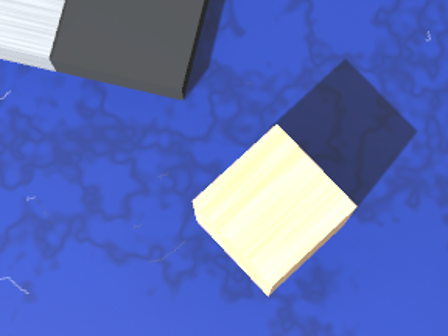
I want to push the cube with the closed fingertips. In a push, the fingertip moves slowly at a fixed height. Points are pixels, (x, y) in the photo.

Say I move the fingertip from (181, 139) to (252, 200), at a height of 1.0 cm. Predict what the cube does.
It slides along with almost no turn.
